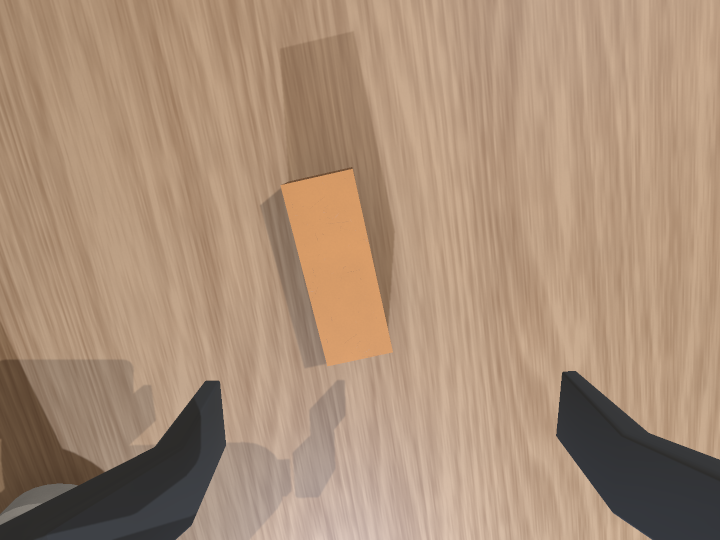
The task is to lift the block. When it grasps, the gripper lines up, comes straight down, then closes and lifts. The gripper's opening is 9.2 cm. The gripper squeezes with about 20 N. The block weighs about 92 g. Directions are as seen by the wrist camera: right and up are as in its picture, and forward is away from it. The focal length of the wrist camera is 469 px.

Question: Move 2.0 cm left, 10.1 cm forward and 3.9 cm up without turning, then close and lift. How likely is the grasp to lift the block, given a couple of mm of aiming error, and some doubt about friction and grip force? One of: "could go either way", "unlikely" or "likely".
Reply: could go either way

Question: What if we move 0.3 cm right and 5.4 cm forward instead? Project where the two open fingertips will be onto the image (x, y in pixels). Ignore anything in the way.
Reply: [271, 371] and [508, 365]

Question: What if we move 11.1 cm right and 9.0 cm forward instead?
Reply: [519, 354] and [714, 349]

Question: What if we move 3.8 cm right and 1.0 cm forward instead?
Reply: [361, 403] and [672, 395]

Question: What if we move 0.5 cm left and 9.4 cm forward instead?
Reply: [270, 353] and [465, 348]

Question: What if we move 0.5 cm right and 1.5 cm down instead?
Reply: [240, 468] and [575, 458]

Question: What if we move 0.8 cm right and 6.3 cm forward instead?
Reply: [288, 366] and [513, 360]
